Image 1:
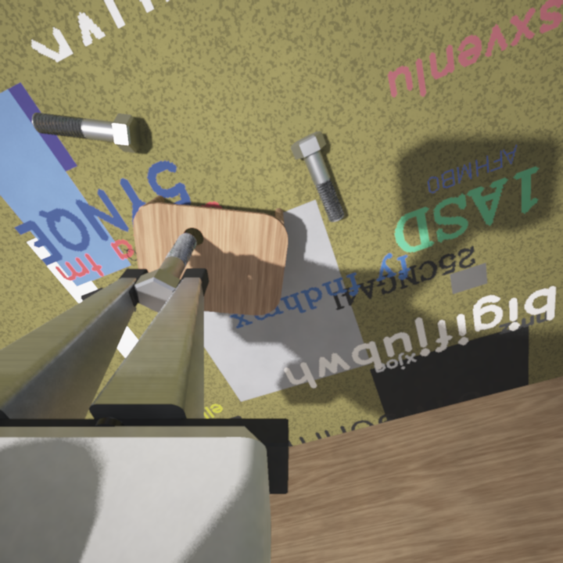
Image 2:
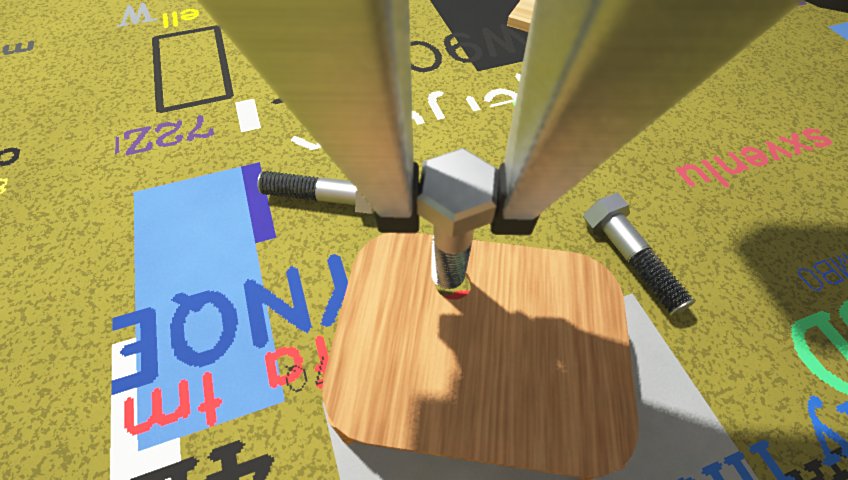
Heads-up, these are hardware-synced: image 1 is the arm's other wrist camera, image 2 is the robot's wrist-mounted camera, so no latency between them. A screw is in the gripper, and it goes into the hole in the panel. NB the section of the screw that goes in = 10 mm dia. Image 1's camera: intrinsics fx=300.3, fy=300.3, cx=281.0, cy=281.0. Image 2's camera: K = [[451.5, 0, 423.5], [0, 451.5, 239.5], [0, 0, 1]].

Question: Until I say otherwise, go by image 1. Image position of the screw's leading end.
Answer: [187, 241]
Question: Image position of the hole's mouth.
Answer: [193, 237]
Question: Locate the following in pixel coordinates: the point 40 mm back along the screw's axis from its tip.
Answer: [162, 285]
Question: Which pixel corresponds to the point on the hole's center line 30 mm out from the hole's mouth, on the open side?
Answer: [177, 260]
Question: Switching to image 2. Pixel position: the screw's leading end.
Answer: [448, 274]
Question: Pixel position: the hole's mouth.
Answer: [453, 283]
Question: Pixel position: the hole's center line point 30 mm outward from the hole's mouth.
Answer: [461, 226]
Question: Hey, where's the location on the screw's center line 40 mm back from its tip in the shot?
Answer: [456, 202]
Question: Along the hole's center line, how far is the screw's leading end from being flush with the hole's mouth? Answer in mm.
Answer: 6 mm
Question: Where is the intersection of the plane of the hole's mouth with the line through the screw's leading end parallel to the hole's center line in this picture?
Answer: [447, 283]
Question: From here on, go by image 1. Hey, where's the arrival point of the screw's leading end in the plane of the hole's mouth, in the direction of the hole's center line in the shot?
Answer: [190, 237]
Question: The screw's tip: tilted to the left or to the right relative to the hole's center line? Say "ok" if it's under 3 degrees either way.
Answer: ok
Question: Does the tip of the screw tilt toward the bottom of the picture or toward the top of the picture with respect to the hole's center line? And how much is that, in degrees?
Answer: up, 6 degrees
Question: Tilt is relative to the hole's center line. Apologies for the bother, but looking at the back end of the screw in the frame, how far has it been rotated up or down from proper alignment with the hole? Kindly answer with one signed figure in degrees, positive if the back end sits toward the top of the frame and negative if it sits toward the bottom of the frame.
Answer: -6°
